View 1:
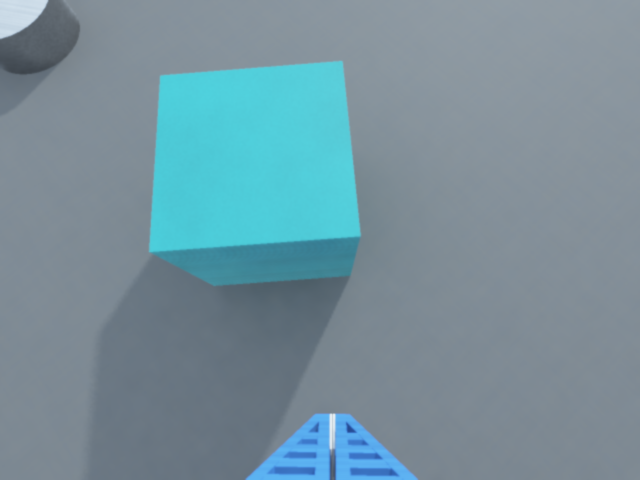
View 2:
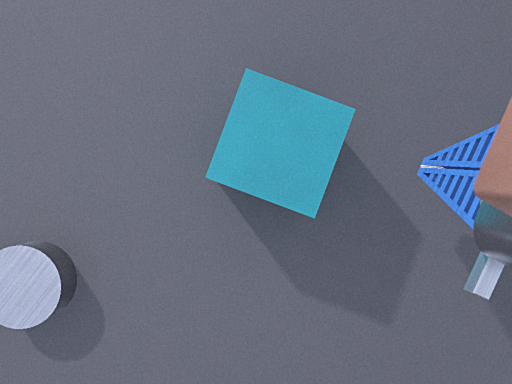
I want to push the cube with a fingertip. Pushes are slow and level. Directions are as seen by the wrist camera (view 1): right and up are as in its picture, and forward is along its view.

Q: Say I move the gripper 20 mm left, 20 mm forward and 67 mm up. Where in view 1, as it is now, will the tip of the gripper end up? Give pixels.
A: [274, 211]

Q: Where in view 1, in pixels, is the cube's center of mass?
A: [268, 189]

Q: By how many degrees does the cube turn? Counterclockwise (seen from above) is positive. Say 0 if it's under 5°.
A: 0
